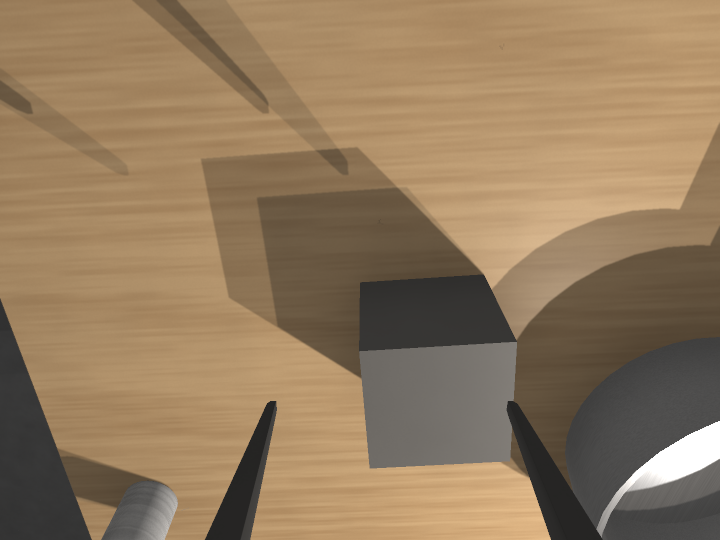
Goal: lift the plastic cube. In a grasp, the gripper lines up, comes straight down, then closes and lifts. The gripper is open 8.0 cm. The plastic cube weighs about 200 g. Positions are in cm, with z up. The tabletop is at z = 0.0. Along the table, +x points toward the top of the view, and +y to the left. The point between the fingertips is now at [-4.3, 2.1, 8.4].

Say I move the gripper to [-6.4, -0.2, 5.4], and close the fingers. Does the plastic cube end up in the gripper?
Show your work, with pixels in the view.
Open fingertips: [346, 398] and [538, 398]
Their height above the table: 5.4 cm
Way in: clear.
The fingers overlap it by 0.6 cm from their tips.
Width at the pads: 6.0 cm
Once gripped, the pads press on it head-on.
Weight: about 200 g
Center of mass: [430, 365], 0.1 cm horizontally from the middle of where it's gripped
The pads can hold that.
Answer: Yes

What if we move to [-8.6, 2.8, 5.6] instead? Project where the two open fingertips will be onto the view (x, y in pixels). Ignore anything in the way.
[277, 443] and [462, 443]

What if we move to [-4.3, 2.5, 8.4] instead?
[266, 405] and [496, 405]

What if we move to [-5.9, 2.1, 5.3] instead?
[290, 387] and [483, 387]

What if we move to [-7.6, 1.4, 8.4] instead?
[300, 476] and [514, 477]

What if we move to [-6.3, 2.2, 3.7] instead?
[292, 373] and [473, 373]

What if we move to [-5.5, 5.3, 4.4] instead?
[216, 367] and [404, 367]
